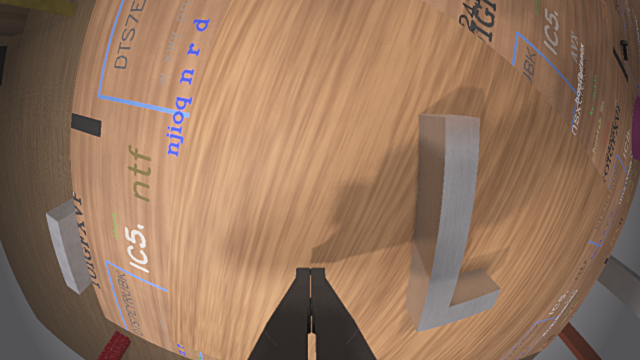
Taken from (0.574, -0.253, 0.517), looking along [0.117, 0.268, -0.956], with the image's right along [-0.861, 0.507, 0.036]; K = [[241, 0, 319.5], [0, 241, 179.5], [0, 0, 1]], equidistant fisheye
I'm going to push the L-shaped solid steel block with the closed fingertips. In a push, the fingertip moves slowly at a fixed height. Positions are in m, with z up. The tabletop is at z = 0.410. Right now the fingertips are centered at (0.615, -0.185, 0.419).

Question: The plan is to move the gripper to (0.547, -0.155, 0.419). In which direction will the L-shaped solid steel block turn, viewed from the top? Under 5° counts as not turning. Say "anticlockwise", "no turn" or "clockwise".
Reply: no turn

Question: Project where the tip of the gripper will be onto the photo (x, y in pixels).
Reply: (445, 250)

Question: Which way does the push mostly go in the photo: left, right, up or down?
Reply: right

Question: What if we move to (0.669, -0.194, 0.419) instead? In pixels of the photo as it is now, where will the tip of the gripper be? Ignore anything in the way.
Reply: (222, 296)

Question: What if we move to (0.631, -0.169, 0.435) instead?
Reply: (299, 324)
